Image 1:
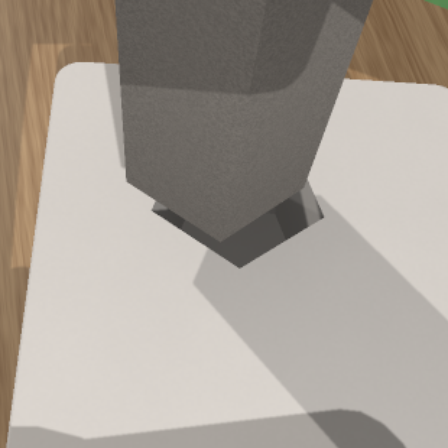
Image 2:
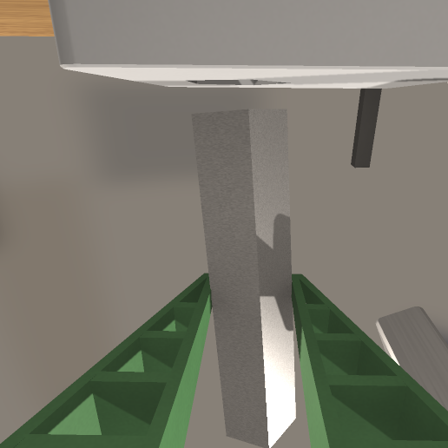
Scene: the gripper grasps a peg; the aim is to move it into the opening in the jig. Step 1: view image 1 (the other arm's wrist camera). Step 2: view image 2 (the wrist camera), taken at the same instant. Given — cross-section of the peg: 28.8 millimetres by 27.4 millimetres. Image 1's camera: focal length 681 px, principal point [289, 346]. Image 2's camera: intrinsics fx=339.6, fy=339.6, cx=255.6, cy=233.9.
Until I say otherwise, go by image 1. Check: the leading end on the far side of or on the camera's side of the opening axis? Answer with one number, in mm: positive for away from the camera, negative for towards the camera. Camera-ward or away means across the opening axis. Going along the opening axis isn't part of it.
0
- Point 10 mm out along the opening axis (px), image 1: [242, 153]
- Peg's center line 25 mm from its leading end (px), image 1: [232, 47]
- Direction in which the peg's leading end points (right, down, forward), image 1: [-0.19, 0.34, 0.92]

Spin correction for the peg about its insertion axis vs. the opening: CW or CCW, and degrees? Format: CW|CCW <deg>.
CW 3
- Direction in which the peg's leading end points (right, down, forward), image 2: [-0.06, -0.95, -0.30]

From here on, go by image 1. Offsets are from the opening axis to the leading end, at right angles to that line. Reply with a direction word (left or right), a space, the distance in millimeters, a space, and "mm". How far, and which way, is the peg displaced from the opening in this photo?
left 4 mm

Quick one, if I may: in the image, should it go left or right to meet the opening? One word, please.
right
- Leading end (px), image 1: [216, 160]
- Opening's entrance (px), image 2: [235, 82]
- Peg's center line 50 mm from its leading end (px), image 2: [248, 263]
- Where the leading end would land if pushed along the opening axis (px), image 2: [237, 83]
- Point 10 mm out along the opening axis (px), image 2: [236, 119]
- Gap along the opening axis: 8 mm

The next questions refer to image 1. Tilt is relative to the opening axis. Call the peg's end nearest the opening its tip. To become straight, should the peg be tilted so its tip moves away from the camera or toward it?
It should be tilted so its tip moves toward the camera.

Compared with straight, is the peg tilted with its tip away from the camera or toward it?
It's tilted with its tip away from the camera.
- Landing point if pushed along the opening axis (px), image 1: [215, 190]

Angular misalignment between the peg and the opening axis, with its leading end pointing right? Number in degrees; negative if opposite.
-4

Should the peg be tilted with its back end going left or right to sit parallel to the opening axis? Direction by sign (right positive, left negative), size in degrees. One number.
-4
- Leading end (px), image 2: [237, 112]
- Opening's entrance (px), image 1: [239, 190]

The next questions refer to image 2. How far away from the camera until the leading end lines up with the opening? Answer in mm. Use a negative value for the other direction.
-4

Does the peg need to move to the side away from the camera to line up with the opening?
No
